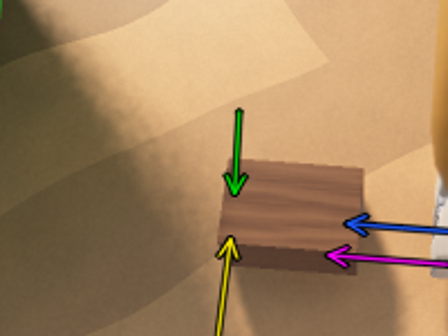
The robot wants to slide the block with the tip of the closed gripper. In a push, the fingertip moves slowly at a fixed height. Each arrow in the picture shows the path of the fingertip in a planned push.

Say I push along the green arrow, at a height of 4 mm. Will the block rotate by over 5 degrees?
Yes
